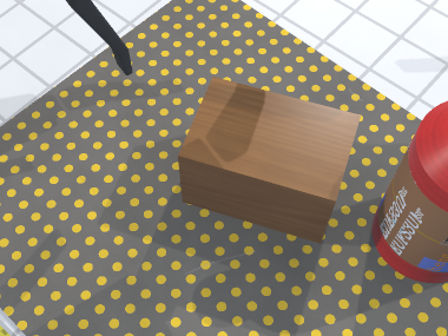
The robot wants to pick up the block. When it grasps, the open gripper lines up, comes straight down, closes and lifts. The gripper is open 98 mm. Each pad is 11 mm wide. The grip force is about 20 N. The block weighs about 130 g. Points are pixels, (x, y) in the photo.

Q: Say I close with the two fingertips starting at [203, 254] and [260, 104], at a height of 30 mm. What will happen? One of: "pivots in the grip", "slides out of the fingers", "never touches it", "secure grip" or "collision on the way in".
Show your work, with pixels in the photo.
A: Way in: clear.
The fingers overlap it by 18 mm from their tips.
Width at the pads: 55 mm
Once gripped, the pads press on it about 5° from head-on.
Weight: about 130 g
Center of mass: [267, 160], 14 mm horizontally from the middle of where it's gripped
The pads can hold that.
Answer: secure grip
